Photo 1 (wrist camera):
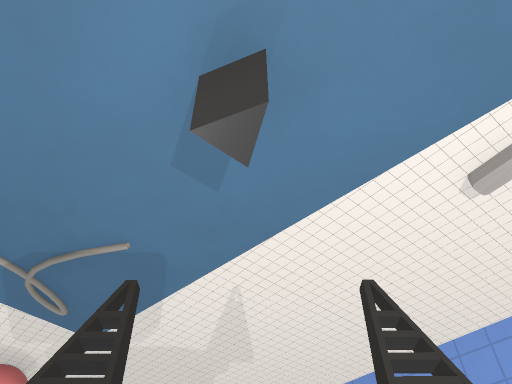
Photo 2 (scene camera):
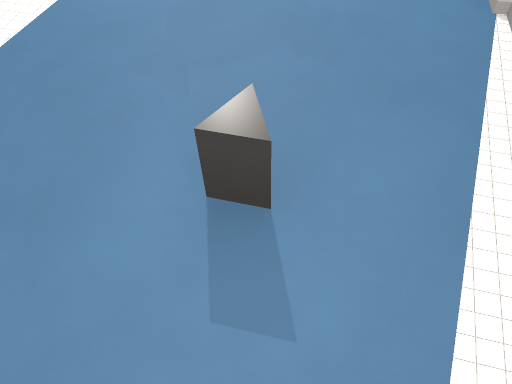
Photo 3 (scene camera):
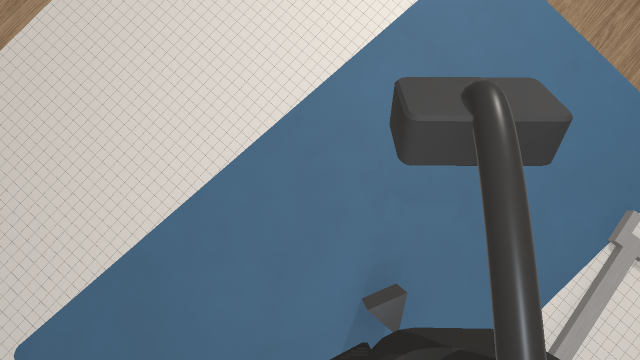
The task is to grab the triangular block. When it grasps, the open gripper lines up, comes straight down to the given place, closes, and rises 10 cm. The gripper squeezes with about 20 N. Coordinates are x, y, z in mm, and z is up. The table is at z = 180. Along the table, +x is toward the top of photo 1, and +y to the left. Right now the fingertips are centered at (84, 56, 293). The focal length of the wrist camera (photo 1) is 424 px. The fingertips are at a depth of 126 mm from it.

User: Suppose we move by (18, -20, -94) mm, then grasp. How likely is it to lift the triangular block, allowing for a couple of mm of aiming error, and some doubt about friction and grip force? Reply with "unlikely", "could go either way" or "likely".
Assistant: unlikely

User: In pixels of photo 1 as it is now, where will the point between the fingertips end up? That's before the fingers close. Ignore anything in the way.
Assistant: (296, 71)

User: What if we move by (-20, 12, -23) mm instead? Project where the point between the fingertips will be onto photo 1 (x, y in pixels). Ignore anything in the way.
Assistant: (217, 261)

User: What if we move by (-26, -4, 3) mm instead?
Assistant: (263, 335)

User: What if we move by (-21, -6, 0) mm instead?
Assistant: (268, 320)

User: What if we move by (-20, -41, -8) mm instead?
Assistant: (370, 296)
